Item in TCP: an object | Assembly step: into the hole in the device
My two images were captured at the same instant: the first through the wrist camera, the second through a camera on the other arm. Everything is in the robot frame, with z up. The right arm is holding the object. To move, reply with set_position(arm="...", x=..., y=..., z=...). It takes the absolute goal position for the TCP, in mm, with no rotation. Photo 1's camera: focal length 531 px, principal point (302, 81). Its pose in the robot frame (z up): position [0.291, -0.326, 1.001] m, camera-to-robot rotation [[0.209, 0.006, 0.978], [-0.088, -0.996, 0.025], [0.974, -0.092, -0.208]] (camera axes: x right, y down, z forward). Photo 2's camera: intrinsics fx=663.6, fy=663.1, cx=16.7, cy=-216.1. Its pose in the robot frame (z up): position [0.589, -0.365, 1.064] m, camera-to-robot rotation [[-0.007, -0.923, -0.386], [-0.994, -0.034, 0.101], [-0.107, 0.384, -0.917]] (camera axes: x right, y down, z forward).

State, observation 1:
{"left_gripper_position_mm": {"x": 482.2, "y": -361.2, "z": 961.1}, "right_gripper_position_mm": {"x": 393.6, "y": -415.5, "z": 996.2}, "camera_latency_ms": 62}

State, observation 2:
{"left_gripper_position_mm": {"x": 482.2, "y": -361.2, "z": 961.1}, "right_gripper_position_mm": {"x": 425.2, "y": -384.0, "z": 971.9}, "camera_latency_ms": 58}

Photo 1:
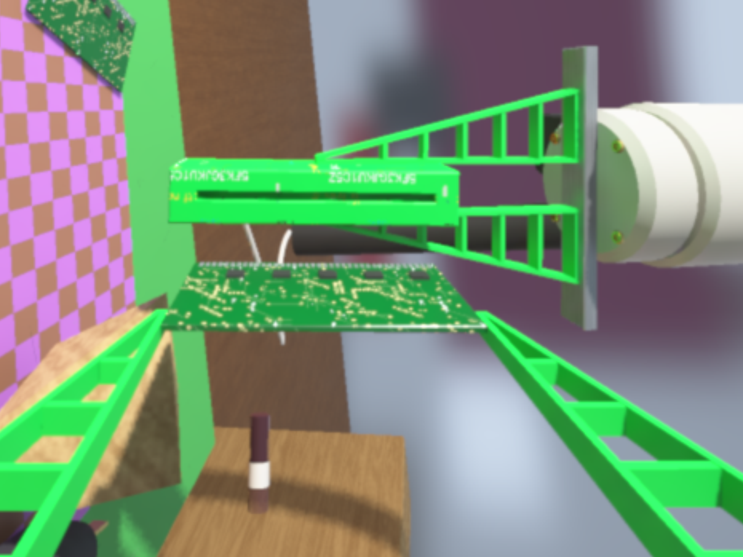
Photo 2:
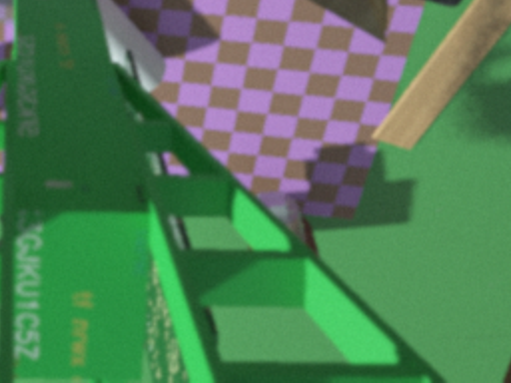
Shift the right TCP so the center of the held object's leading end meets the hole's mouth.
set_position(arm="right", x=427.3, y=-362.0, z=974.1)

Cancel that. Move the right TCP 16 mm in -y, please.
set_position(arm="right", x=425.2, y=-400.0, z=971.9)

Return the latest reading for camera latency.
58 ms
